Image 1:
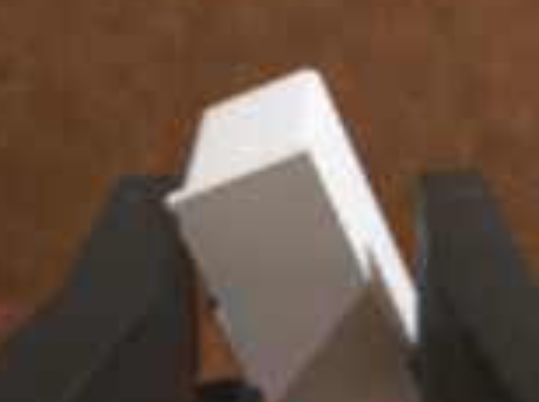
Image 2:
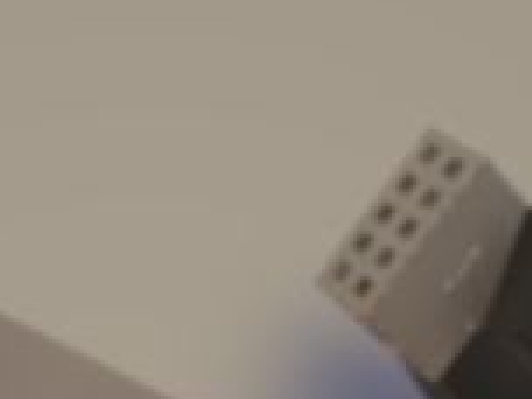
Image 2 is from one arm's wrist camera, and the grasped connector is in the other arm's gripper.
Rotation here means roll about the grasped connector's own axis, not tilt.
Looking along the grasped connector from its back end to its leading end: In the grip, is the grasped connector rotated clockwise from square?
No
